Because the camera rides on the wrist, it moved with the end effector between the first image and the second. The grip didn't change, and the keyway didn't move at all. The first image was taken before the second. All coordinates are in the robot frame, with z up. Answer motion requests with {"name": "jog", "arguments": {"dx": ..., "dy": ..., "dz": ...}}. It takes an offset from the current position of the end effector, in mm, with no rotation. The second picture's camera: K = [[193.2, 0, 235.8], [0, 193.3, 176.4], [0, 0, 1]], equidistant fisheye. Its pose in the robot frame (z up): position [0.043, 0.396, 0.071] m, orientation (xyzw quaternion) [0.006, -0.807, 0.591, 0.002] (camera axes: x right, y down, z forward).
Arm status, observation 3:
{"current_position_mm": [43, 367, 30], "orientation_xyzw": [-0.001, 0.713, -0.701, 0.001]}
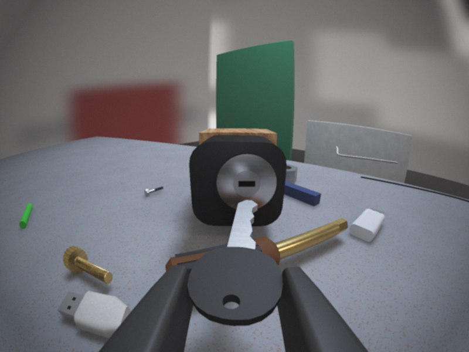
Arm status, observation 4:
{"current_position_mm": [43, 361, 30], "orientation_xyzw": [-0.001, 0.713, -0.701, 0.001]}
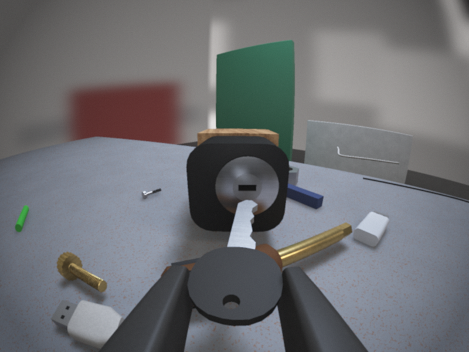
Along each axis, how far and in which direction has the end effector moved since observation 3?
[0, -6, 0]

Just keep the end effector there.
{"name": "jog", "arguments": {"dx": 0, "dy": 0, "dz": 0}}
